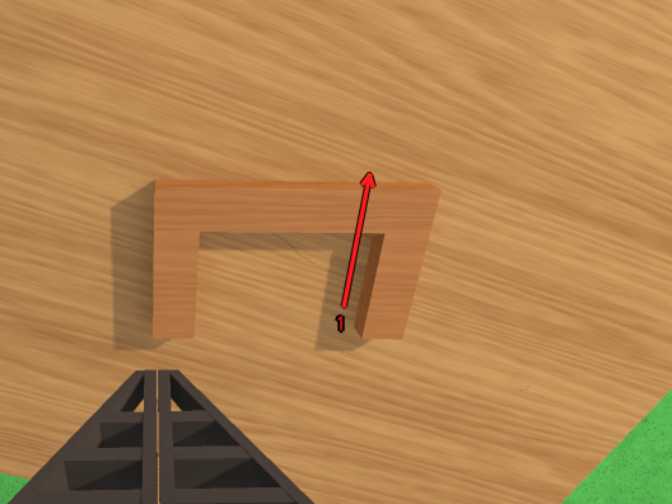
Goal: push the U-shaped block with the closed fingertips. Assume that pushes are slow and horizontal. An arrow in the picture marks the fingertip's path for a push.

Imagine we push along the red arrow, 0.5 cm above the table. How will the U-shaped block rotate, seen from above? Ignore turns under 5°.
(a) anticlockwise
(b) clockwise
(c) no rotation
a
